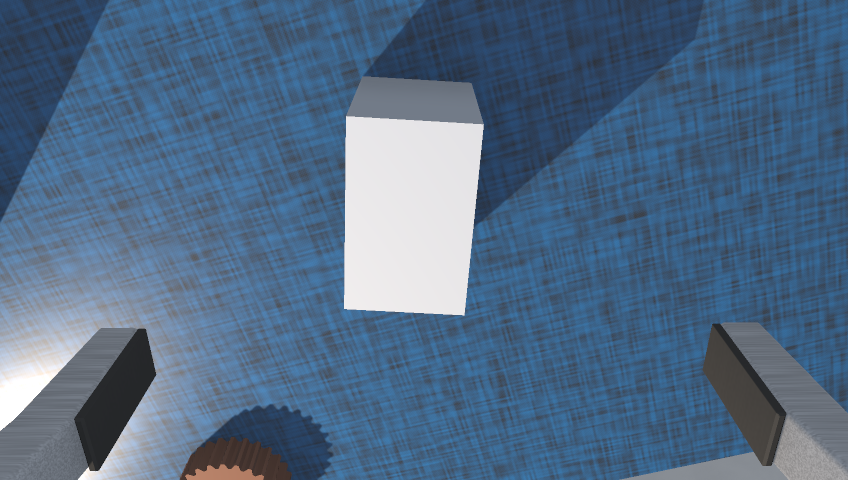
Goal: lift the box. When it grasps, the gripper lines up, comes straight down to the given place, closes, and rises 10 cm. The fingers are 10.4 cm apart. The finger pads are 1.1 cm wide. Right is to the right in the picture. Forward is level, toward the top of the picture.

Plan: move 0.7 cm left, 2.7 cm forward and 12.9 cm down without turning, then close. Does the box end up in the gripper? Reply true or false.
false

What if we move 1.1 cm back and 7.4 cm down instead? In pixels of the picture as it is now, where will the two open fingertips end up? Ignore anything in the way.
(251, 236) and (602, 232)

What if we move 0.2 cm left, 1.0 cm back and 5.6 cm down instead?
(228, 261) and (613, 257)

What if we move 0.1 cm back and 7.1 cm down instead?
(245, 211) and (609, 208)

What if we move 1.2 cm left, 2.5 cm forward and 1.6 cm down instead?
(98, 194) and (634, 188)

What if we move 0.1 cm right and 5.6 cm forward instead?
(94, 46) and (781, 39)

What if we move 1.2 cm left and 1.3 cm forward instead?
(72, 291) and (652, 286)
